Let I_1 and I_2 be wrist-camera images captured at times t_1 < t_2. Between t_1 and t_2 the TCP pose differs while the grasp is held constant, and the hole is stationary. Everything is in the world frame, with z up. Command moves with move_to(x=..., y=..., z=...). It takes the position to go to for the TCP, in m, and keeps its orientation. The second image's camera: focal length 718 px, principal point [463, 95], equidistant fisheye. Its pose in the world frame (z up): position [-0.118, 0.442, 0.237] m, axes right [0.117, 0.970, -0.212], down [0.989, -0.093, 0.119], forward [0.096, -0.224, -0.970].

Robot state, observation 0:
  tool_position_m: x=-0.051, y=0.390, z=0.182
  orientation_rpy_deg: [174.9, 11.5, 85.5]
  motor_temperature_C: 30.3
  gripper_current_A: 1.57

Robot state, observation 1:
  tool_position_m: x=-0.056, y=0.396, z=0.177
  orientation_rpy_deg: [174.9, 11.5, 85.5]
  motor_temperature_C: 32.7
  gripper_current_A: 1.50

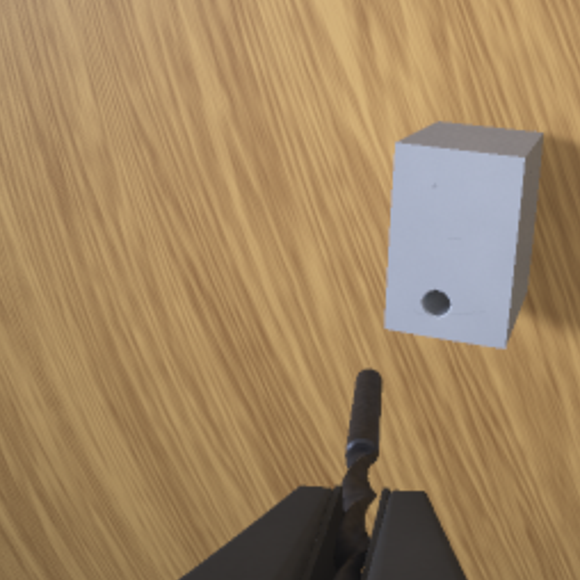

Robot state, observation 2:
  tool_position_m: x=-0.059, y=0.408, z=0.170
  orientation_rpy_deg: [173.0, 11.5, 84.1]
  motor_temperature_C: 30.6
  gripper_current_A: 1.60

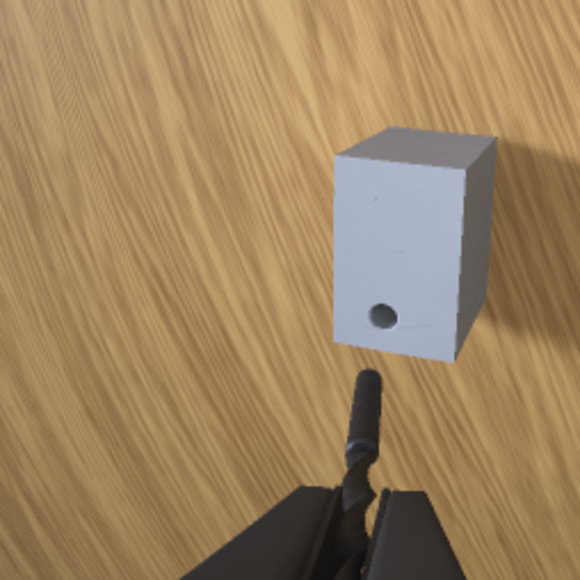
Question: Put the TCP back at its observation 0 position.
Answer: move_to(x=-0.051, y=0.390, z=0.182)

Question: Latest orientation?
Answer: [173.0, 11.5, 84.1]
